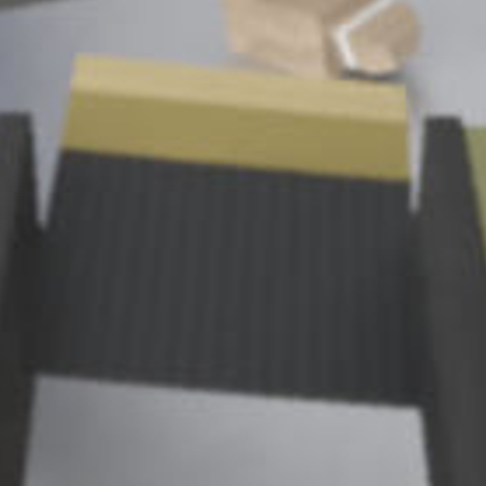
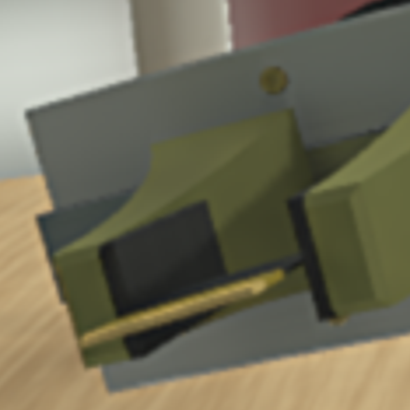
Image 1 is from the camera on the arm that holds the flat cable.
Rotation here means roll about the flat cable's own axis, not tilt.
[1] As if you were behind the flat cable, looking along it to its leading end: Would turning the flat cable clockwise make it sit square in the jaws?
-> No
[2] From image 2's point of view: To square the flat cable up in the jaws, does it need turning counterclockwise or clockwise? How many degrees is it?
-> Clockwise, 5°
